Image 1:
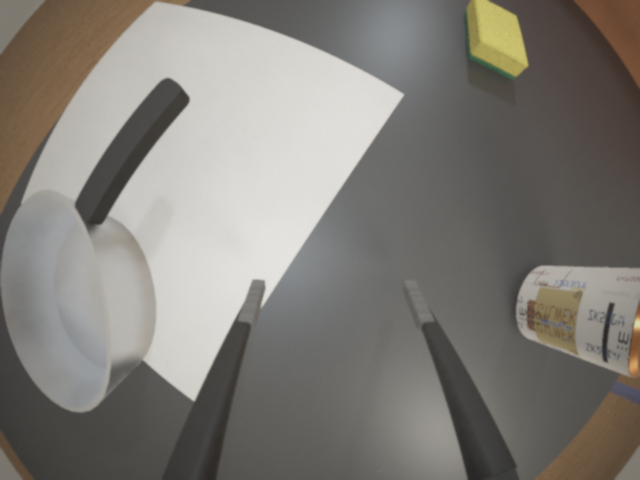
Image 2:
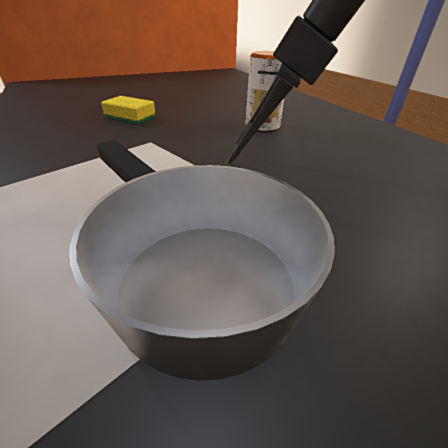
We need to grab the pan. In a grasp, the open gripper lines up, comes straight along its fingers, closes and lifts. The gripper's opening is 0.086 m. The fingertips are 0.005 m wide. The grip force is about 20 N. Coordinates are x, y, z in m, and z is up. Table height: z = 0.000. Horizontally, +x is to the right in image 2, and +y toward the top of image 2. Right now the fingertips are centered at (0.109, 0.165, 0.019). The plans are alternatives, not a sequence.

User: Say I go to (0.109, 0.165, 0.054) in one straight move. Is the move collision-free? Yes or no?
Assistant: Yes

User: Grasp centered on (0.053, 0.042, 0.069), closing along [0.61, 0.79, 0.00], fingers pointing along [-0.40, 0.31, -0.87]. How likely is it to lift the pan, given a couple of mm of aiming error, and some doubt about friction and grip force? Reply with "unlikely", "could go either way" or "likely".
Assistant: unlikely

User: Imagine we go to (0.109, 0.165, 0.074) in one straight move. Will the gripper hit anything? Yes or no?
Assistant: No

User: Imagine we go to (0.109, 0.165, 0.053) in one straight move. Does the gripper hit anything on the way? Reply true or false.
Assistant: false
